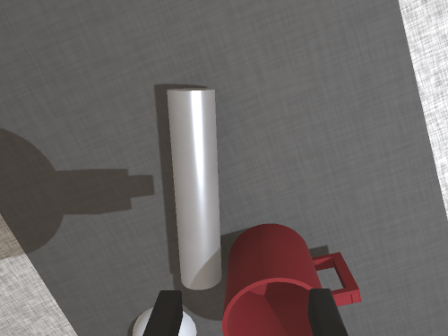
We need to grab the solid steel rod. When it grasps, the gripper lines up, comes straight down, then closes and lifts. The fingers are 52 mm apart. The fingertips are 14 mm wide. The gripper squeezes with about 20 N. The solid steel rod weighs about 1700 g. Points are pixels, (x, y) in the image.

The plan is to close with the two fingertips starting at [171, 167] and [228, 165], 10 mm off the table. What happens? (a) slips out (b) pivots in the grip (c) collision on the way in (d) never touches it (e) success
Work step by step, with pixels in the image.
Way in: clear.
The fingers overlap it by 29 mm from their tips.
Width at the pads: 39 mm
Once gripped, the pads press on it head-on.
Weight: about 1700 g
Center of mass: [196, 191], 20 mm horizontally from the middle of where it's gripped
That's more twist than the pads can resist.
Answer: b
